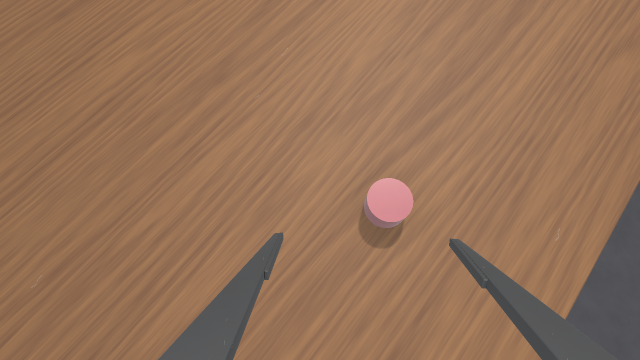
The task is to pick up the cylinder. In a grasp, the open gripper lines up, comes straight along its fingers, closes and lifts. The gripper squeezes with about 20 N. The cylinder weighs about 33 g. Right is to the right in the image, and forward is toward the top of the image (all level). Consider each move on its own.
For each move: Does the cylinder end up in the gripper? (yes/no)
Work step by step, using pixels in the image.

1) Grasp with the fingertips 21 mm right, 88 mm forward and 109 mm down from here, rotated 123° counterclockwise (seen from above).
Open fingertips: (344, 132) and (397, 206)
Their height above the table: 10 mm
Way in: a finger hits the cylinder at (412, 195).
Answer: no

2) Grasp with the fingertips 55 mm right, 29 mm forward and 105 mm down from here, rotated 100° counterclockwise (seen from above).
Open fingertips: (399, 177) and (423, 277)
Their height above the table: 14 mm
Way in: clear.
The fingers overlap it by 10 mm from their tips.
They only catch its edge, so the first finger pushes it aside.
Answer: no

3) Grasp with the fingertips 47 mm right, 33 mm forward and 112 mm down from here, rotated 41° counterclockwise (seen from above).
Open fingertips: (363, 253) and (435, 192)
Their height above the table: 7 mm
Way in: clear.
The fingers overlap it by 4 mm from their tips.
They only catch its edge, so the first finger pushes it aside.
Answer: no

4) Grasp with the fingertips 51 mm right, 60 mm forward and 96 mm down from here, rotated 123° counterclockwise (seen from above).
Open fingertips: (377, 151) and (437, 233)
Their height above the table: 23 mm
Way in: clear.
The fingers overlap it by 4 mm from their tips.
They only catch its edge, so the first finger pushes it aside.
Answer: no

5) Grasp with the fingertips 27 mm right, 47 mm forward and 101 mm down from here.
Open fingertips: (330, 203) and (431, 206)
Their height above the table: 18 mm
Way in: clear.
The fingers overlap it by 13 mm from their tips.
Width at the pads: 41 mm
Once gripped, the pads press on it head-on.
Weight: about 33 g
Center of mass: (387, 203)
The pads can hold that.
Answer: yes

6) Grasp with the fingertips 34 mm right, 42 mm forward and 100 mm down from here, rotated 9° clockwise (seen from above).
Open fingertips: (338, 200) and (439, 218)
Their height above the table: 19 mm
Way in: clear.
The fingers overlap it by 12 mm from their tips.
Width at the pads: 39 mm
Once gripped, the pads press on it about 15° from head-on.
Weight: about 33 g
Center of mass: (387, 203)
The pads can hold that.
Answer: yes
